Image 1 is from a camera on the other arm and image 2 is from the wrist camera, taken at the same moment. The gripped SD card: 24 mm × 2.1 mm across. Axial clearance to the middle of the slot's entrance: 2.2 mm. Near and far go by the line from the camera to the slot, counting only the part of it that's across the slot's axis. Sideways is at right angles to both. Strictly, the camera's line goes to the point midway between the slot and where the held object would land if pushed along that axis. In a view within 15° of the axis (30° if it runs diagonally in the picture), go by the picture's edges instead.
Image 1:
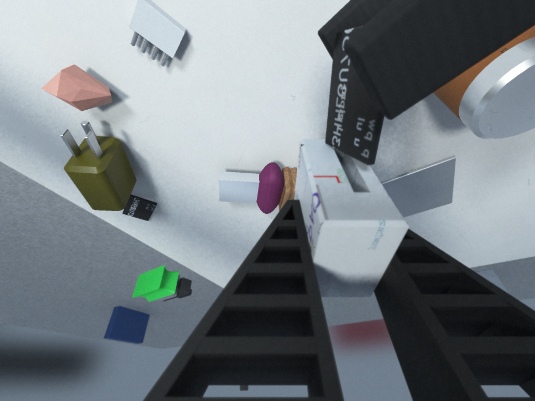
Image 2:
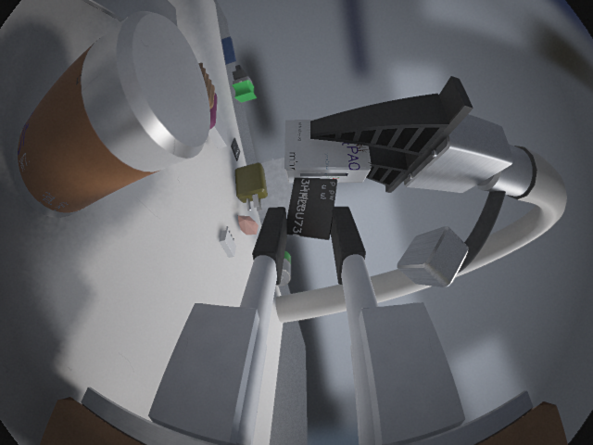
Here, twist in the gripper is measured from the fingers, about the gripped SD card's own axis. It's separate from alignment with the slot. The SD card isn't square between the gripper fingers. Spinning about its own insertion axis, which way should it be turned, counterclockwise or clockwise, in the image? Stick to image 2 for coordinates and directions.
clockwise
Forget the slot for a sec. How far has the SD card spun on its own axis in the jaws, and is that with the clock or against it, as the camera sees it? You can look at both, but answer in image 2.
16.7 degrees against the clock
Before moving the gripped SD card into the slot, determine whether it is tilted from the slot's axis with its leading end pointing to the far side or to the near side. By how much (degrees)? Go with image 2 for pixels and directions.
1.3° to the near side
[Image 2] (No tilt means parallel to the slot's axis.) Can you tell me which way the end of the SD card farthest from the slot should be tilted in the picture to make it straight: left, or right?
Right
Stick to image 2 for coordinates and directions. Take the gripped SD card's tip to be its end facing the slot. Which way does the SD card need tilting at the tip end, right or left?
Left
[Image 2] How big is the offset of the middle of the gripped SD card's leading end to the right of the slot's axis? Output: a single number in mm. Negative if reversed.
-4.7
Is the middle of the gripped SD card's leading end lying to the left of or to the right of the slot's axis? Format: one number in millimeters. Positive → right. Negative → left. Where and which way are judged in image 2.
-4.7
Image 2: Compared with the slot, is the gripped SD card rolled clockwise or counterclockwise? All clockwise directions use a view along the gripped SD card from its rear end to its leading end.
Counterclockwise
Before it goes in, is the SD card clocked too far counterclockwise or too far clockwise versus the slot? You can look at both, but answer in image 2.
counterclockwise
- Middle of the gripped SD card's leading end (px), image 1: [346, 152]
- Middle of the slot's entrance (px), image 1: [348, 166]
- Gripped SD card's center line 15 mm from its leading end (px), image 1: [353, 101]
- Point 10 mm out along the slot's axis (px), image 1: [357, 135]
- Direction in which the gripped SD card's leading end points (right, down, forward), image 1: [0.03, 0.86, 0.50]
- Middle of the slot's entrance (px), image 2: [324, 174]
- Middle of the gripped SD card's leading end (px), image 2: [315, 178]
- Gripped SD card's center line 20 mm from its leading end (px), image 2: [309, 214]
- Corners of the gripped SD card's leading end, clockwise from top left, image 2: [294, 177], [337, 178], [337, 180], [295, 178]
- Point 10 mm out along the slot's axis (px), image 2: [324, 192]
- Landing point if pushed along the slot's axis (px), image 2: [315, 174]
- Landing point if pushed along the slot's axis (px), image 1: [344, 159]
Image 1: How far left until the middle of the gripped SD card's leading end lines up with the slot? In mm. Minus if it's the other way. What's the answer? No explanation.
-1.7
